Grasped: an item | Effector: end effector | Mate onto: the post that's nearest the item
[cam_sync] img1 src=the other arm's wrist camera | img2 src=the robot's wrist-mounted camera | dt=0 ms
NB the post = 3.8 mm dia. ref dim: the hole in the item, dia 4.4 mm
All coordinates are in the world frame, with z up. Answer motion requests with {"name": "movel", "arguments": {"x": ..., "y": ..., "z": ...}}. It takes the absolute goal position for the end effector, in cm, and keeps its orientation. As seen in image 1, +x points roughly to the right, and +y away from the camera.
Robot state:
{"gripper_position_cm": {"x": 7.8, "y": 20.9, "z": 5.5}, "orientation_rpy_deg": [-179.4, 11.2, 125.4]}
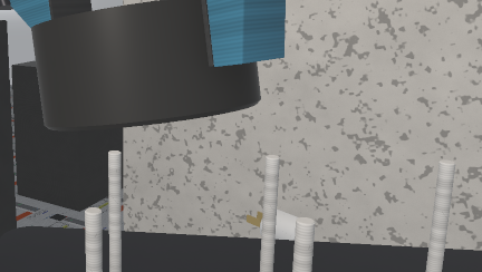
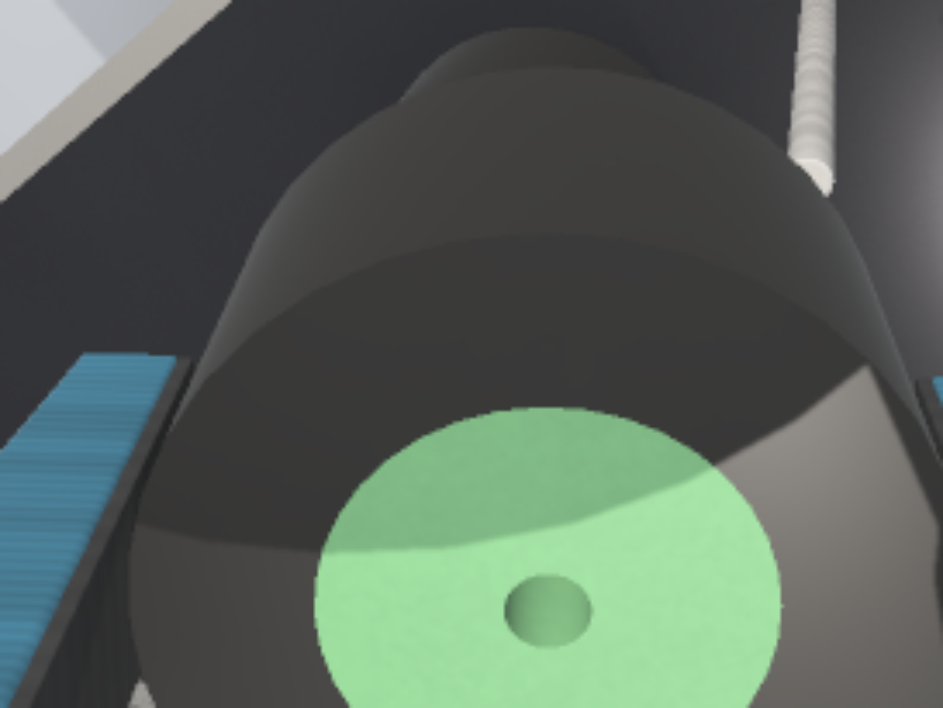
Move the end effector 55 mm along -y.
{"name": "movel", "arguments": {"x": 7.8, "y": 15.4, "z": 5.5}}

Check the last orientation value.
[-179.4, 11.2, 125.4]
